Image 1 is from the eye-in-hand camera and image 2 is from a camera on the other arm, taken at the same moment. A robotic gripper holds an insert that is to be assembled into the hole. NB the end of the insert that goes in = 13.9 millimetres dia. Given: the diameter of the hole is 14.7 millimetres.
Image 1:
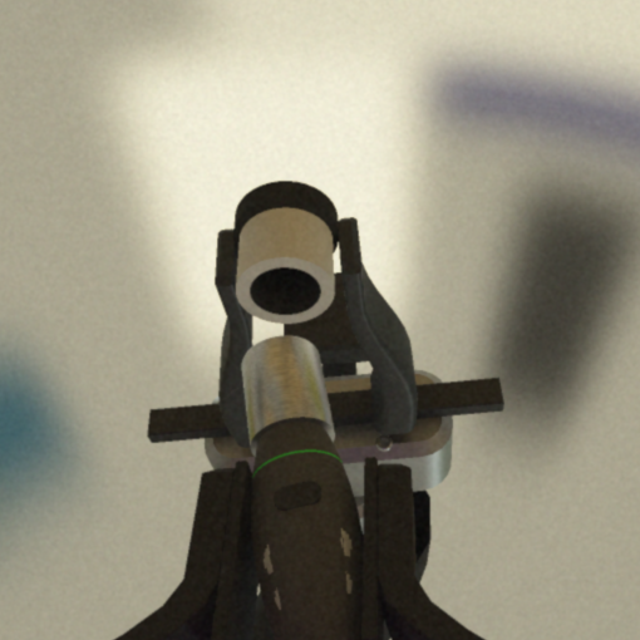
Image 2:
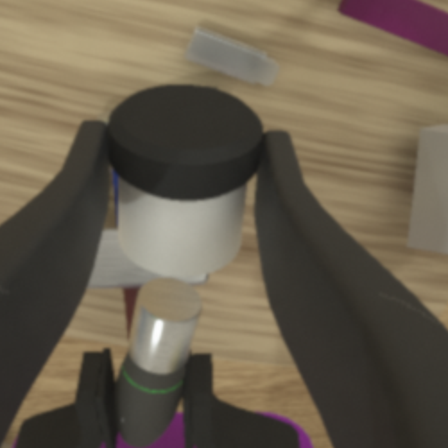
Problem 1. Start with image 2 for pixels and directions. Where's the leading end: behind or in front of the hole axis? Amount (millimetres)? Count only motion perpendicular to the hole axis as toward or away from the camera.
Behind, 12 mm
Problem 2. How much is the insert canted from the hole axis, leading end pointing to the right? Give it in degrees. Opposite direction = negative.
7.9
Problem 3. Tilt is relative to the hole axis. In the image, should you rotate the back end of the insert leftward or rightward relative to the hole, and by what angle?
Rightward, 7.9°
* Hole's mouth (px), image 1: (285, 292)
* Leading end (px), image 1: (280, 359)
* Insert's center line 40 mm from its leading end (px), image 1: (313, 577)
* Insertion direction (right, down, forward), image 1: [-0.06, -0.72, 0.69]
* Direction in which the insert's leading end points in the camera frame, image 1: [-0.20, -0.71, 0.68]
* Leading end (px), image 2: (170, 298)
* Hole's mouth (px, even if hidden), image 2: (179, 236)
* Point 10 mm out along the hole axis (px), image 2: (177, 278)
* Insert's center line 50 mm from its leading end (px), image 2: (139, 427)
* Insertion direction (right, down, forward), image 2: [0.06, -0.92, -0.40]
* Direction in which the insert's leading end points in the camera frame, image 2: [0.20, -0.90, -0.38]
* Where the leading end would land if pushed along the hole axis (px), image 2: (175, 195)
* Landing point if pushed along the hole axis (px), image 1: (282, 251)
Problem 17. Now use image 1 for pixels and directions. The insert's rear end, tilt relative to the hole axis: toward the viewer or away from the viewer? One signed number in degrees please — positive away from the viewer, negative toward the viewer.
-1.0
